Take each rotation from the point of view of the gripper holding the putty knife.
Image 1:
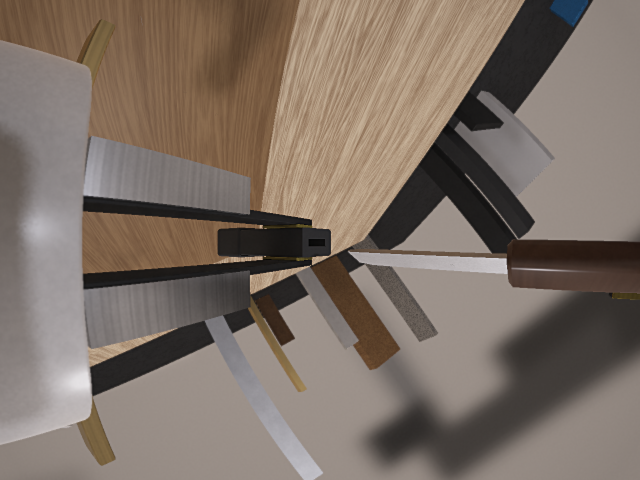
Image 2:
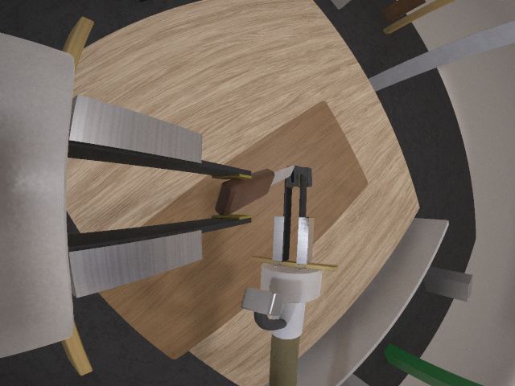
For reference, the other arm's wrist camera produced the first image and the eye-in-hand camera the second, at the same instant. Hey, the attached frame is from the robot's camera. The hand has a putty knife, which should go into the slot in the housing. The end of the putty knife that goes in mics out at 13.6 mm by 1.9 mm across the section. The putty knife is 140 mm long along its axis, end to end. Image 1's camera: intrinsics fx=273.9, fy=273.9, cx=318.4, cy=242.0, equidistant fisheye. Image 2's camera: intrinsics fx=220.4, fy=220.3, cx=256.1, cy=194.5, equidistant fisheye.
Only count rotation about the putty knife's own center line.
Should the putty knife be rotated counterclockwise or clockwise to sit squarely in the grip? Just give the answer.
counterclockwise
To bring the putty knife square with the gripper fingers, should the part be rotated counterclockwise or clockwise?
counterclockwise
